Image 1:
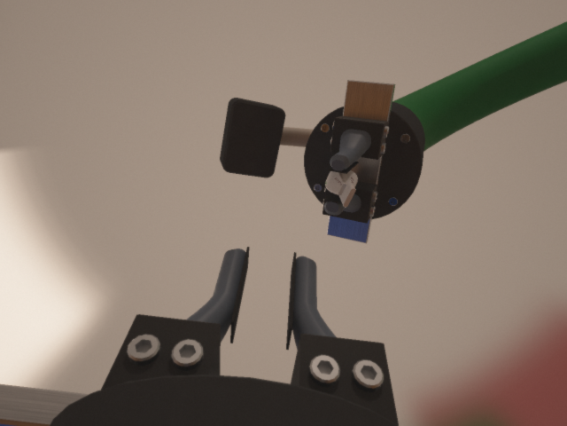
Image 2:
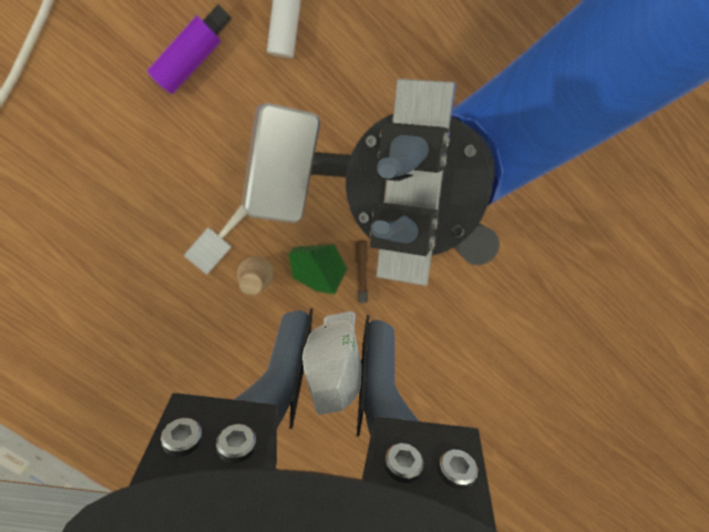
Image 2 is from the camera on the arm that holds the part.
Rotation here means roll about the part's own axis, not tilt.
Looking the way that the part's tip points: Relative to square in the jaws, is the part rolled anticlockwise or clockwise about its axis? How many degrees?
Anticlockwise, 18.8 degrees
